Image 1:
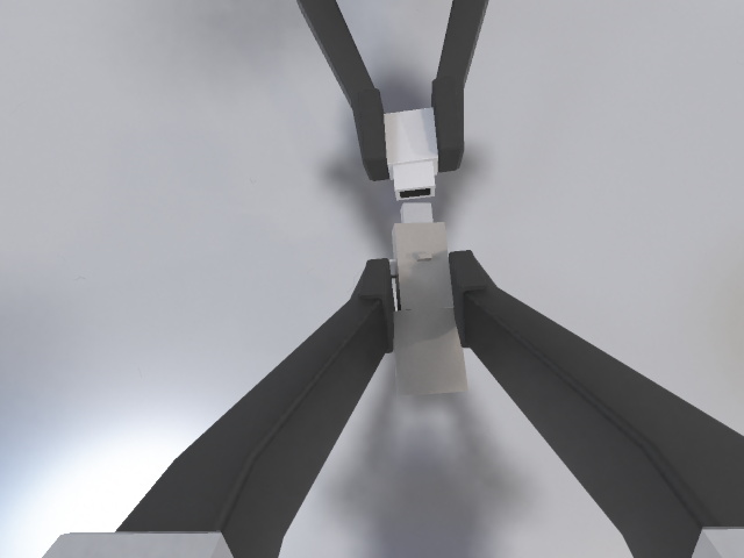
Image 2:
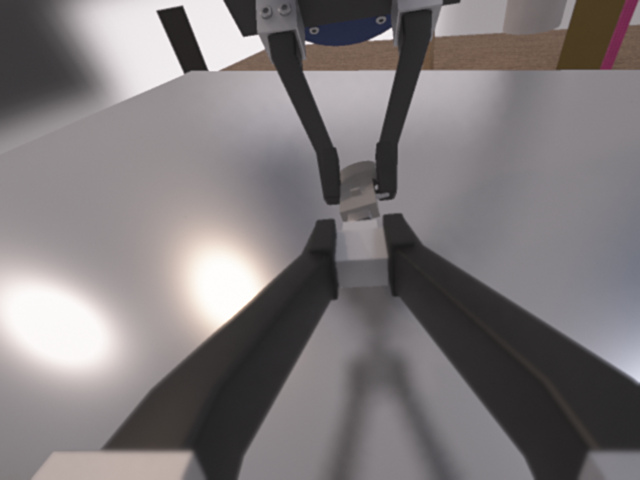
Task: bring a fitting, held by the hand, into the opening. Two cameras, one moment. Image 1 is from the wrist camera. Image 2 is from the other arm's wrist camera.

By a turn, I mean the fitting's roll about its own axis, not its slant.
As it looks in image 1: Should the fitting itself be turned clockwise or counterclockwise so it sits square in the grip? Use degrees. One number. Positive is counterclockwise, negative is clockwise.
13
